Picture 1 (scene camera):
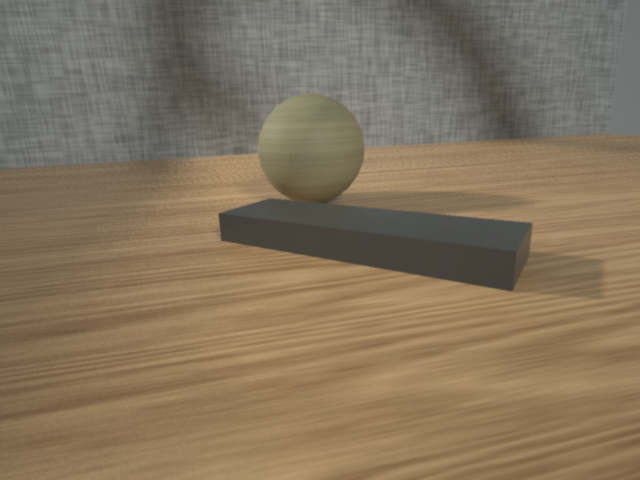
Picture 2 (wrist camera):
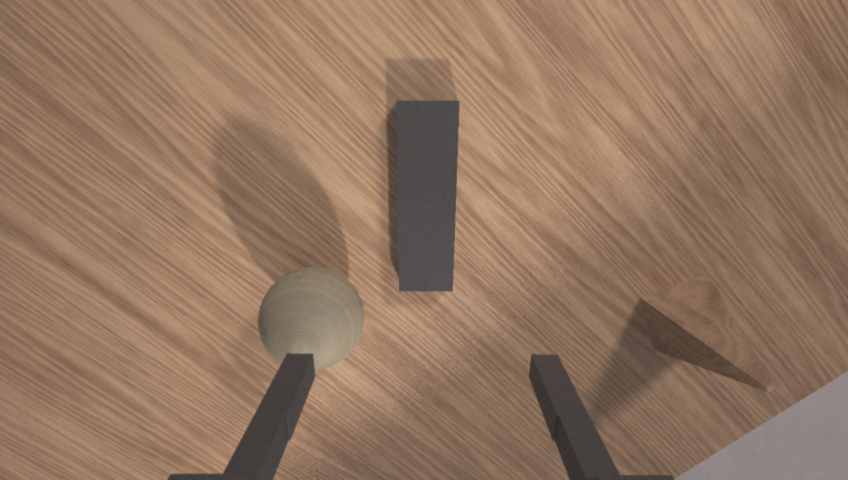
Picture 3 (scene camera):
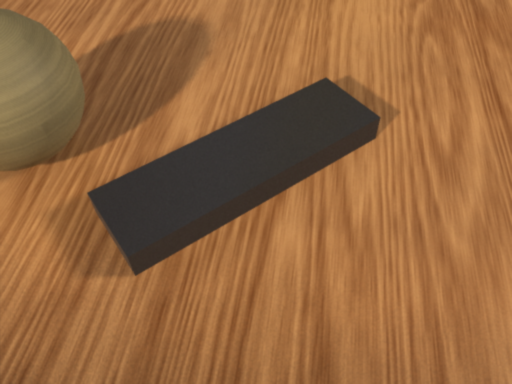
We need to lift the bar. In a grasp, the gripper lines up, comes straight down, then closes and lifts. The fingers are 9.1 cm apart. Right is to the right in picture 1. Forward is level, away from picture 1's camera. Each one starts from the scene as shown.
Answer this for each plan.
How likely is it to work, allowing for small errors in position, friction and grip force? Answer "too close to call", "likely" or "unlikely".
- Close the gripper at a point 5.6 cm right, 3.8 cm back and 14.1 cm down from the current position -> likely
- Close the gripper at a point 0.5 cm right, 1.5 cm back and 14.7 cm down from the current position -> likely
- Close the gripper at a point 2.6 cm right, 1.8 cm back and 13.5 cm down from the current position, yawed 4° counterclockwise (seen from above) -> too close to call
